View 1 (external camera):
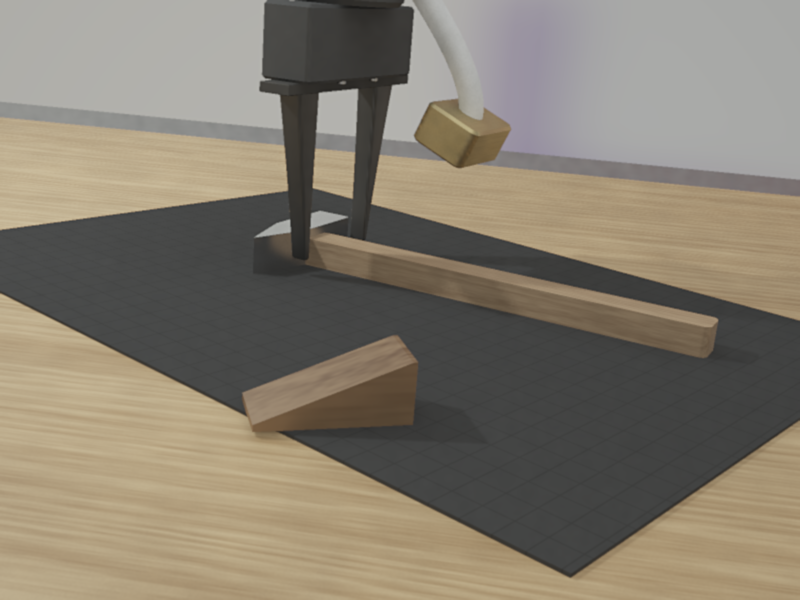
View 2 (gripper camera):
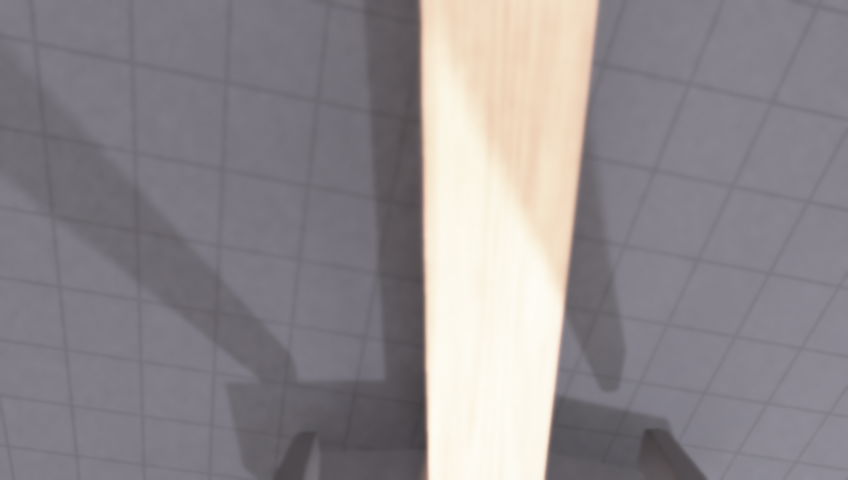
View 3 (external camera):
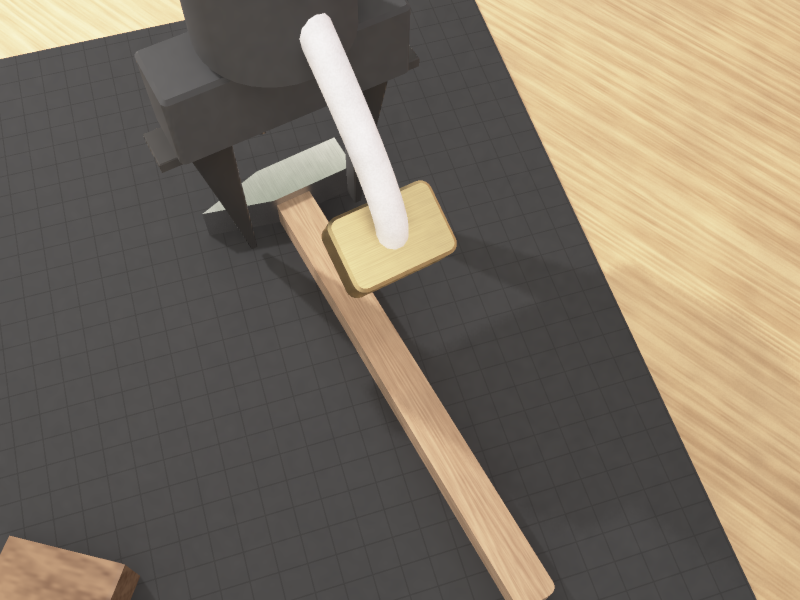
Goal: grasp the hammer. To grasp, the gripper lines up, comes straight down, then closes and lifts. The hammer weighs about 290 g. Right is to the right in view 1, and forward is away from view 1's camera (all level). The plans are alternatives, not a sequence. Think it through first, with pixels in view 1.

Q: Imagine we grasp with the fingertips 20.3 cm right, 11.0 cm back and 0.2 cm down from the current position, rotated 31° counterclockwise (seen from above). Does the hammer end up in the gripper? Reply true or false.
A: Open fingertips: (698, 318) and (733, 357)
Their height above the table: 0.8 cm
Way in: clear.
The fingers overlap it by 0.9 cm from their tips.
They meet a corner or a slope.
That's too steep for friction to hold.
Answer: false

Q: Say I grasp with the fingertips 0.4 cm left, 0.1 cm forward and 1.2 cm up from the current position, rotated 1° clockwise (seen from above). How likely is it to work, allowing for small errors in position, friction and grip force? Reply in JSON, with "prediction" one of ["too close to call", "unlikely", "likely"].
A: Open fingertips: (295, 238) and (352, 221)
Their height above the table: 2.1 cm
Way in: clear.
Between the pads: nothing. They close 0.2 cm to the side of it.
Answer: {"prediction": "unlikely"}

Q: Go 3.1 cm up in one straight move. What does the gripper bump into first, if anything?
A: Path of the gripper's tip: (330, 249) to (333, 198)
Height above the table: 1.0 cm to 4.1 cm
Nothing is in the way.
Answer: Nothing

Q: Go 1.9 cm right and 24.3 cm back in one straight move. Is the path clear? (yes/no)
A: Path of the gripper's tip: (330, 249) to (339, 415)
Height above the table: 1.0 cm to 1.0 cm
After 2.5 cm, a finger hits the hammer at (365, 241).
Answer: no

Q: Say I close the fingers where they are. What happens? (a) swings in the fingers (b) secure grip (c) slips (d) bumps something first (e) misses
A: Open fingertips: (302, 258) and (356, 240)
Their height above the table: 1.0 cm
Way in: clear.
The fingers overlap it by 0.7 cm from their tips.
Width at the pads: 1.9 cm
Once gripped, the pads press on it head-on.
Weight: about 290 g
Center of mass: (331, 247), 0.3 cm horizontally from the middle of where it's gripped
The pads can hold that.
Answer: b

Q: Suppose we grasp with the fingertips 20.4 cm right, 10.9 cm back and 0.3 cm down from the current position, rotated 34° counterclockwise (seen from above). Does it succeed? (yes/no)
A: Open fingertips: (695, 319) and (737, 359)
Their height above the table: 0.7 cm
Way in: clear.
The fingers overlap it by 0.9 cm from their tips.
They meet a corner or a slope.
That's too steep for friction to hold.
Answer: no
